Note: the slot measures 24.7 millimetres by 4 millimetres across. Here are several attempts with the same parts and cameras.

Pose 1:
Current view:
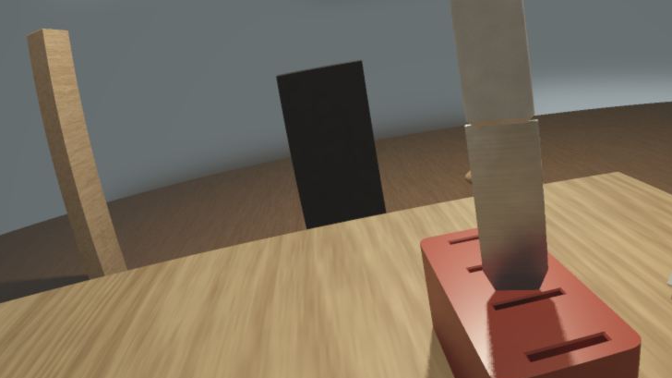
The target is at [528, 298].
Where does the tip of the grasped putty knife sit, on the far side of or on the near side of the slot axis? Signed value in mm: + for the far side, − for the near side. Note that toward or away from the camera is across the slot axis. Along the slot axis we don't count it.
+7

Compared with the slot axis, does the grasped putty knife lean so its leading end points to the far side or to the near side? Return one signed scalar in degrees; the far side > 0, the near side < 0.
+2

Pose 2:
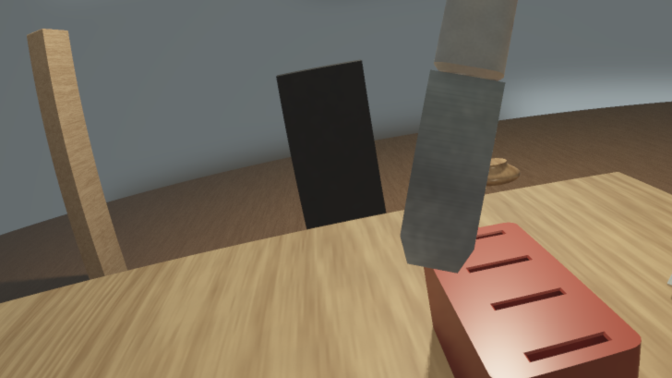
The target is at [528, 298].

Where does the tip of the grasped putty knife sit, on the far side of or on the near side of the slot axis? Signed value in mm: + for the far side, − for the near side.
-12

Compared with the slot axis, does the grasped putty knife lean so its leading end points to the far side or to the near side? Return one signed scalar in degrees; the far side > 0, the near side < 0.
-15

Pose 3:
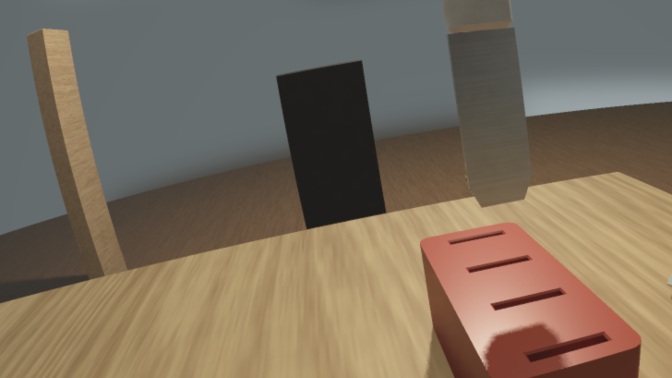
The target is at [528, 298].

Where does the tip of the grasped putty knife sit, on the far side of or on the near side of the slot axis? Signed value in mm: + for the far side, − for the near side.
+15

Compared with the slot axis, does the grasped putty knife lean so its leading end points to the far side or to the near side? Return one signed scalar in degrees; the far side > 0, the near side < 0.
-3

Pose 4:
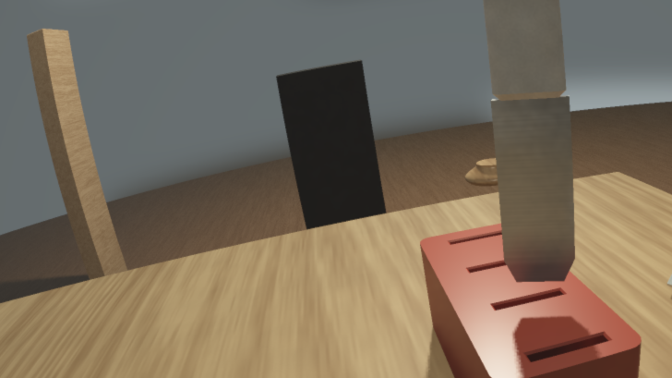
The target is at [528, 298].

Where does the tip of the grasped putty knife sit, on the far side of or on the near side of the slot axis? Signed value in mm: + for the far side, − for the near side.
-4

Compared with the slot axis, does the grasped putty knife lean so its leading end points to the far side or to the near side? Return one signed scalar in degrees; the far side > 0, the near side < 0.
+1

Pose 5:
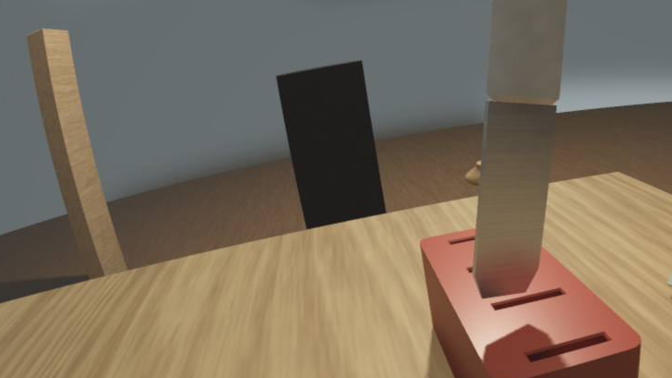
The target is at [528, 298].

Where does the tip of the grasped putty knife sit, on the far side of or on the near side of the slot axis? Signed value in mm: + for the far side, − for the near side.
-12

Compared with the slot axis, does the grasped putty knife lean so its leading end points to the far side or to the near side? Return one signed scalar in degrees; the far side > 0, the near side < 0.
-4

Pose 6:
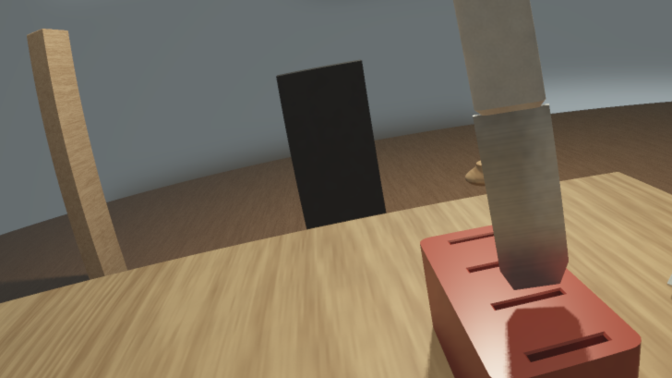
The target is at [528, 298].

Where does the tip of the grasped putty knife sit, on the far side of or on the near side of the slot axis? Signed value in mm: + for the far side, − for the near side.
-1

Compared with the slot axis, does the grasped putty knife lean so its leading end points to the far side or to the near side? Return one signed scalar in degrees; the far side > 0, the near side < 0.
+2

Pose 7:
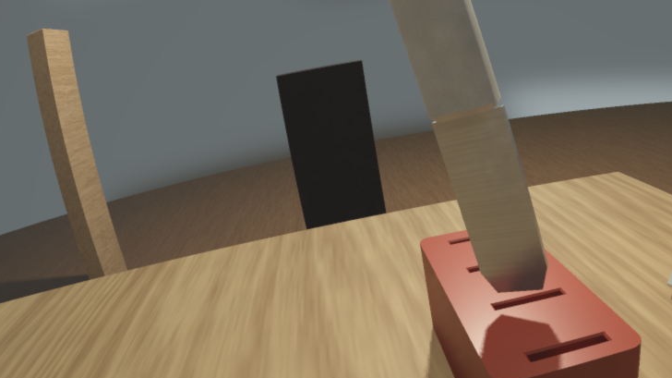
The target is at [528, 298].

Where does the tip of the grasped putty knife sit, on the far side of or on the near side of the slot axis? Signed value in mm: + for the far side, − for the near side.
-6

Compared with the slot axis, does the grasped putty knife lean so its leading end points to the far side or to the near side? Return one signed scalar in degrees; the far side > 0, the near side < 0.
+1

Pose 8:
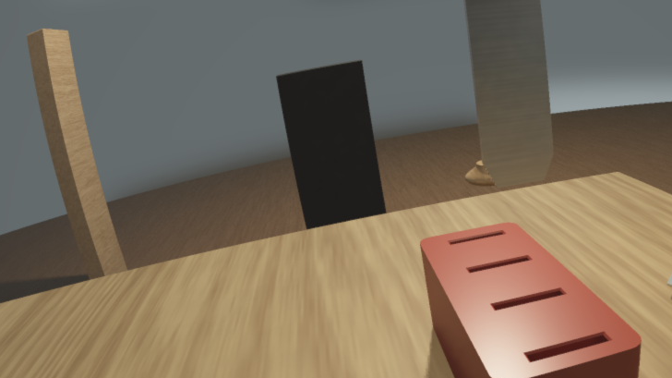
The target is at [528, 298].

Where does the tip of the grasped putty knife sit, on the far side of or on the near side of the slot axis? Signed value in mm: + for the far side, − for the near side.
0

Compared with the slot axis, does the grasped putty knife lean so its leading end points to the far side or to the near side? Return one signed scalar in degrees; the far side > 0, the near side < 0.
0
